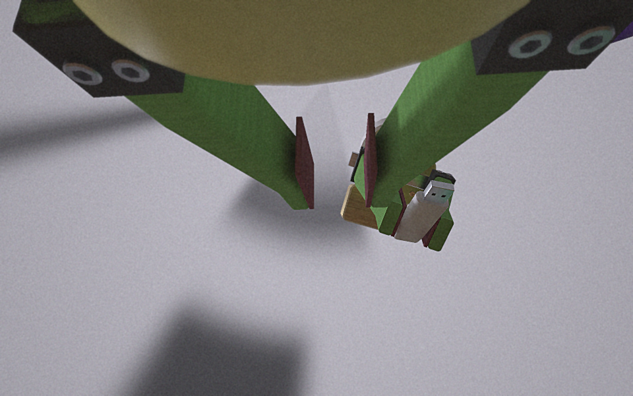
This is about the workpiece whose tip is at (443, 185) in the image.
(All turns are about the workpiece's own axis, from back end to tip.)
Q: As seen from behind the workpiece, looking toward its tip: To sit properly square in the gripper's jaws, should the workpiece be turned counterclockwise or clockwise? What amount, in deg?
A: 9° counterclockwise
